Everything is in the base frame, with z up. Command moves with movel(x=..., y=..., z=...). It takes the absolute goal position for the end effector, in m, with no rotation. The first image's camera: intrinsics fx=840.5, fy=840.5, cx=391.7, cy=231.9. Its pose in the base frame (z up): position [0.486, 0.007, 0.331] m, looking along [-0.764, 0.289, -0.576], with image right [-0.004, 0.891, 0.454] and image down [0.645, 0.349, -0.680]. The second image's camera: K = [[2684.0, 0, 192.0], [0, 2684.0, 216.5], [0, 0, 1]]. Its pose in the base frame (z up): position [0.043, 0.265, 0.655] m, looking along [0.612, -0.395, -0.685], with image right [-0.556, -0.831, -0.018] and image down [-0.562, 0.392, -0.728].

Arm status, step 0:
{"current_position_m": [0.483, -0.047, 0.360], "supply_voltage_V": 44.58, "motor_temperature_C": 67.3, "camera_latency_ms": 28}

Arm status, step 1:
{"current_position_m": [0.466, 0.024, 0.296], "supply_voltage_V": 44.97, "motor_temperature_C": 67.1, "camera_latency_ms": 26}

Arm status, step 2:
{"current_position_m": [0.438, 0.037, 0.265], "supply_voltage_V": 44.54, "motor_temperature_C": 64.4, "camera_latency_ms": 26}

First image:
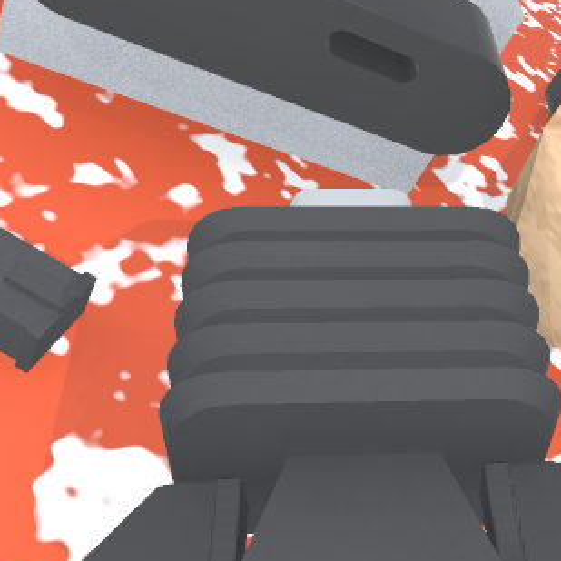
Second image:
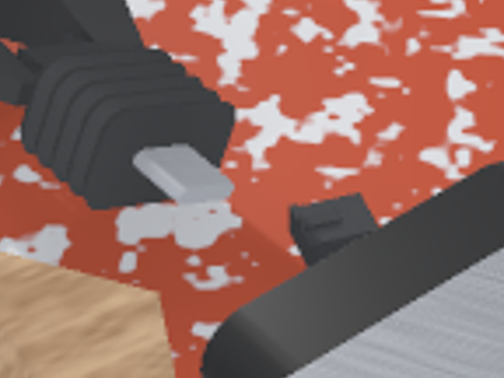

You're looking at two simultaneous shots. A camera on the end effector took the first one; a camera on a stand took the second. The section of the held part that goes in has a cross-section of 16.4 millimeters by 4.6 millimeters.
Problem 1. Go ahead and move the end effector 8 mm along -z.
movel(x=0.438, y=0.037, z=0.257)

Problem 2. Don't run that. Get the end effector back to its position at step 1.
movel(x=0.466, y=0.024, z=0.296)
